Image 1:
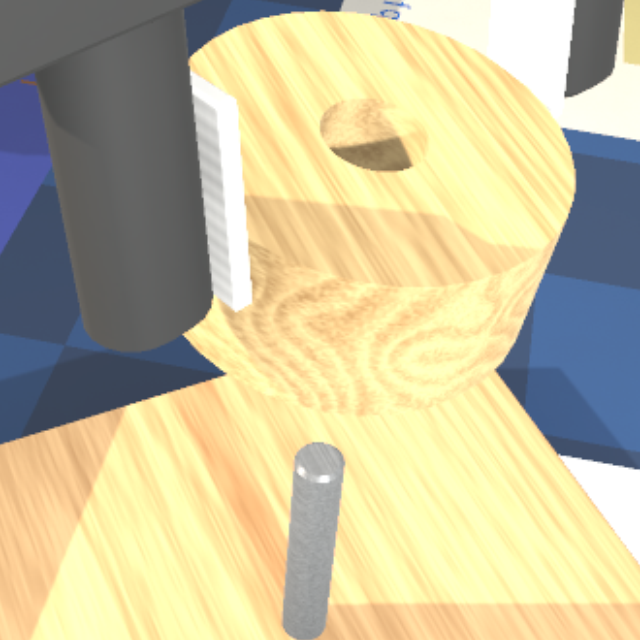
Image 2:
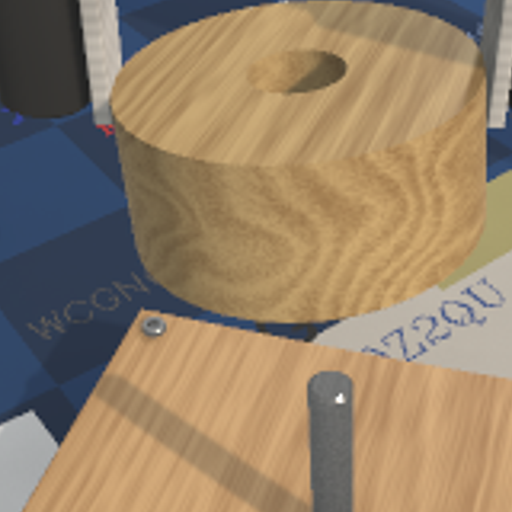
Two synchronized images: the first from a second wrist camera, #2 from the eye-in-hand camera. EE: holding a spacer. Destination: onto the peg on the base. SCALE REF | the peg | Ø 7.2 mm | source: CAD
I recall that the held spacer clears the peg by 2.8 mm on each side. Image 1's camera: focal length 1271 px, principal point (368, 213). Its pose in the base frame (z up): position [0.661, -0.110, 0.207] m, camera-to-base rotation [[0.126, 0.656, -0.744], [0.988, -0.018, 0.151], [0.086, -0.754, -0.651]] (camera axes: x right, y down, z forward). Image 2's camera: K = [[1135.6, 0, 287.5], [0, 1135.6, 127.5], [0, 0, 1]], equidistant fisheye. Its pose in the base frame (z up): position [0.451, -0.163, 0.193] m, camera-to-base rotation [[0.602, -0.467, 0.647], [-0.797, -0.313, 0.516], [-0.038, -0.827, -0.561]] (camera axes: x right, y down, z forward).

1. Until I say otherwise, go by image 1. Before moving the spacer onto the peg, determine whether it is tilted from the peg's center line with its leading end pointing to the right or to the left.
left
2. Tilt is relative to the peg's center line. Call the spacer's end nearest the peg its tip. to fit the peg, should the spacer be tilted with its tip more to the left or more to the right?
right
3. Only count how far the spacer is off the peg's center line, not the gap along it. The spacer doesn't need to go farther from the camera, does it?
No, it doesn't.
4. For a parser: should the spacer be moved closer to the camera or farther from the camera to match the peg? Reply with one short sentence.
It should be moved closer to the camera.
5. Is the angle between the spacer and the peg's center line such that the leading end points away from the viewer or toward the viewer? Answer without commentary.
away
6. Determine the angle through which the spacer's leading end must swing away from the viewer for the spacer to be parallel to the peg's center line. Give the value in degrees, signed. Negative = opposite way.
-2.1
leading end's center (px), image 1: (340, 264)
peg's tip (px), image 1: (319, 459)
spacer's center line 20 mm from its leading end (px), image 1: (372, 144)
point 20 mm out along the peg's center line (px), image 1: (329, 363)
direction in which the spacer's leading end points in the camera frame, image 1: [-0.19, 0.71, 0.67]
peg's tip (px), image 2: (330, 384)
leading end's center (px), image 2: (309, 216)
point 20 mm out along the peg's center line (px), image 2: (328, 290)
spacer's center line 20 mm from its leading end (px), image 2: (297, 82)
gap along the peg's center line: 35 mm
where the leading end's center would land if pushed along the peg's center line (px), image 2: (315, 393)
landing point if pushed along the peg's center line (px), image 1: (323, 443)
